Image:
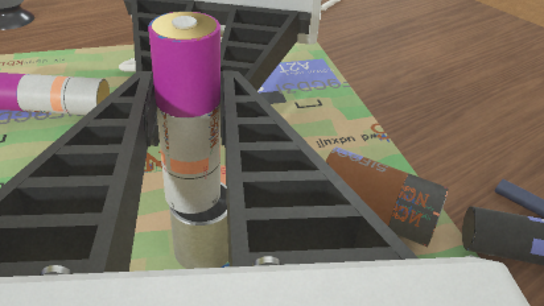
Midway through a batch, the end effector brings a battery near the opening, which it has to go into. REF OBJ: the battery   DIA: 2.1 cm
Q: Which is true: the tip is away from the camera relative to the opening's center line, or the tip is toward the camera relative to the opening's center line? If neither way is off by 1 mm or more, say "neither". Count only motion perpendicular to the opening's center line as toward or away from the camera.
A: Away
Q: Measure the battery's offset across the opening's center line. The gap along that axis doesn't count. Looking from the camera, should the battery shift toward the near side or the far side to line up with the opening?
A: Near side
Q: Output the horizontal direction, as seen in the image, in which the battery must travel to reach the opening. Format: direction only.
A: right
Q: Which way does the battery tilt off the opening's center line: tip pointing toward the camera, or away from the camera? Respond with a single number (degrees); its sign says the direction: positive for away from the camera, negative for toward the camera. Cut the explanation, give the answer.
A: 0
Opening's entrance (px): (201, 199)
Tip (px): (193, 193)
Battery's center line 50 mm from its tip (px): (187, 82)
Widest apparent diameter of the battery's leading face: 55 px
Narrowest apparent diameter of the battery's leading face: 39 px
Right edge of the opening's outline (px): (230, 197)
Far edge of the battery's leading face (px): (192, 174)
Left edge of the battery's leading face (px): (165, 195)
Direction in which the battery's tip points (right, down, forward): [-0.05, 0.82, 0.57]
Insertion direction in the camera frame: [-0.04, 0.82, 0.57]
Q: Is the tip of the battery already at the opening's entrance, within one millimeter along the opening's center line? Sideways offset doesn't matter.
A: Yes
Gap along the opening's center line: 0.3 mm
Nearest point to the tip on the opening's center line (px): (201, 199)
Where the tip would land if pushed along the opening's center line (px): (193, 194)
